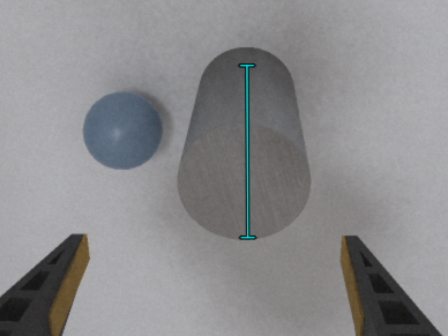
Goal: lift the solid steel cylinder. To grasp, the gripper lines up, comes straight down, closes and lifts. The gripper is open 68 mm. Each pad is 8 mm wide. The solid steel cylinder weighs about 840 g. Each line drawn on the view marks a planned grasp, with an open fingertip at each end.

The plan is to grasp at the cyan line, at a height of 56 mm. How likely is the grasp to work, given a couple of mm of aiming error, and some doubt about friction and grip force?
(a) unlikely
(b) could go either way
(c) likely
c
